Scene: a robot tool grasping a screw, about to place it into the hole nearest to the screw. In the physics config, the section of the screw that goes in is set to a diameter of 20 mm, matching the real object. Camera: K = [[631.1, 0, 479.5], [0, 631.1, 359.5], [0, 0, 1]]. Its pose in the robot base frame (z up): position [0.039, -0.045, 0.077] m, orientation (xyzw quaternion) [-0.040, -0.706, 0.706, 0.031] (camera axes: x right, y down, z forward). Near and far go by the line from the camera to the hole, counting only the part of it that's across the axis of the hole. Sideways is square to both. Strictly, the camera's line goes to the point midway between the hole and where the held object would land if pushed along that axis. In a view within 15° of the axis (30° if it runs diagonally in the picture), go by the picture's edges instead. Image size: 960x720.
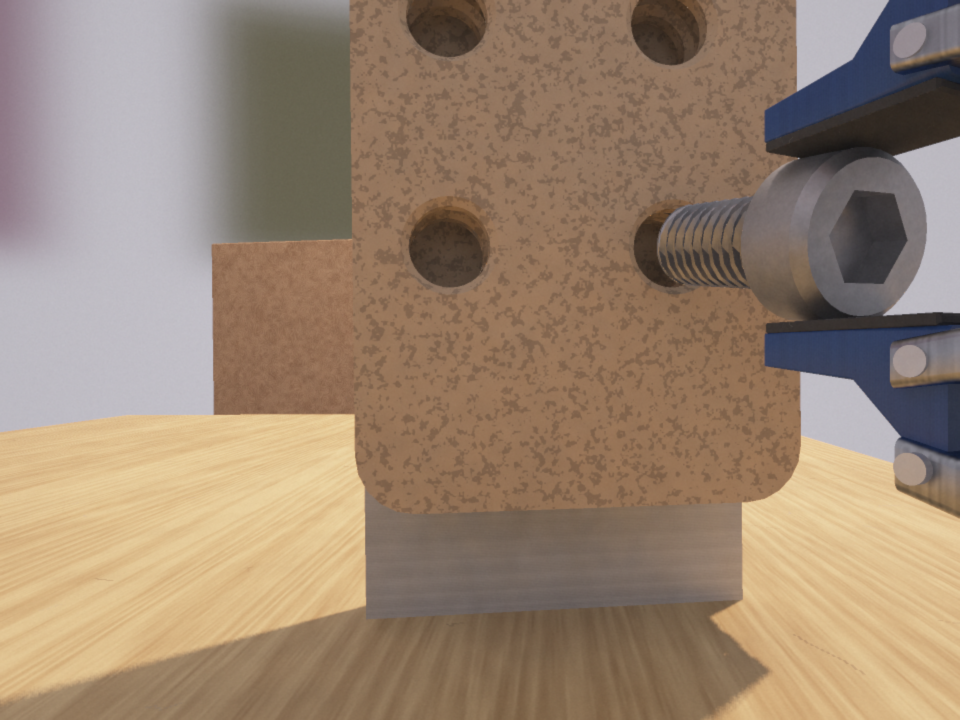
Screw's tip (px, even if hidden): (689, 245)
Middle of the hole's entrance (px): (674, 246)
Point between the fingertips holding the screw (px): (809, 242)
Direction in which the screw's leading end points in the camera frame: [-0.31, -0.14, 0.94]
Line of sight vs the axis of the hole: 24.8 degrees
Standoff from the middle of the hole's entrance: 8.5 mm
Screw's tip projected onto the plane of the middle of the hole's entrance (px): (675, 251)
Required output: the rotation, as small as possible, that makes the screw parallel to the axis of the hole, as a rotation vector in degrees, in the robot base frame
[8, 0, -12]
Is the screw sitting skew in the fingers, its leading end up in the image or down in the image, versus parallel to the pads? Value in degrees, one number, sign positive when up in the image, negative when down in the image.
8.2
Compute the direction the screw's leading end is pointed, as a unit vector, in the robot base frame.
[0.21, -0.97, 0.15]
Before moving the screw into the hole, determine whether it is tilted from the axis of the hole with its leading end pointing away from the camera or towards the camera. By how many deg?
8.4 degrees towards
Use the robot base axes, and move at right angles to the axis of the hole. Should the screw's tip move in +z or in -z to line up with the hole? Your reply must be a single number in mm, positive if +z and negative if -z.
1.3
